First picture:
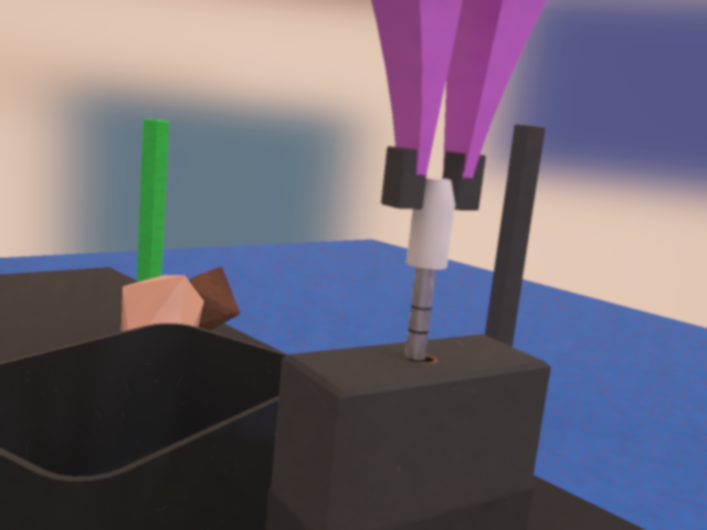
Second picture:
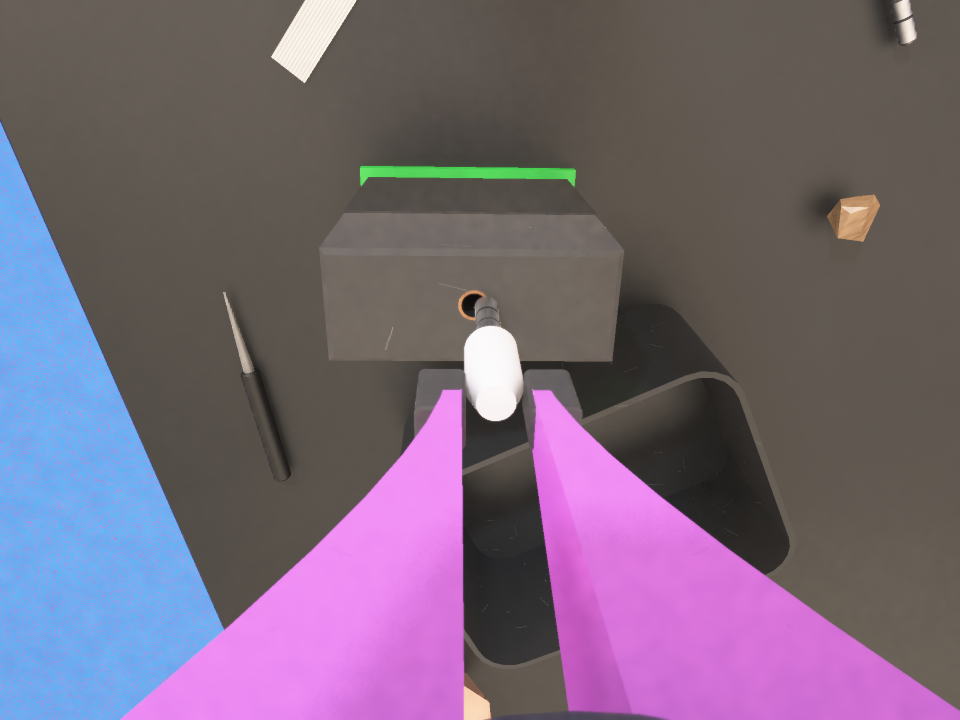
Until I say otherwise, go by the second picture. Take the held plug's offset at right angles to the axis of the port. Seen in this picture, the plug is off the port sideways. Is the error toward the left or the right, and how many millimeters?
Toward the right, 3.3 mm
